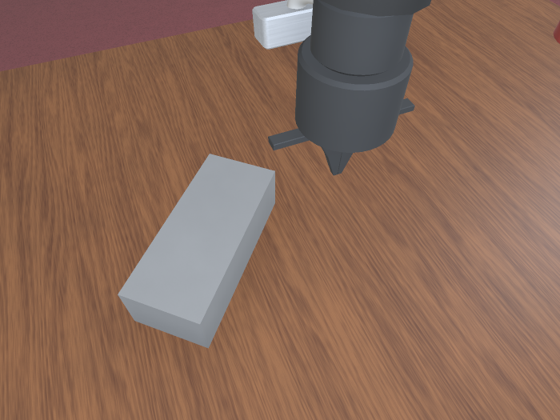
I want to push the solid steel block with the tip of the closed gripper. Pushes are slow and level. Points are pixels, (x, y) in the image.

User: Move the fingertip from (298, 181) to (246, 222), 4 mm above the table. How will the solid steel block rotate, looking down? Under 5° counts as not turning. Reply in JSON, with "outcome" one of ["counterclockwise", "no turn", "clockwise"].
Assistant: {"outcome": "no turn"}
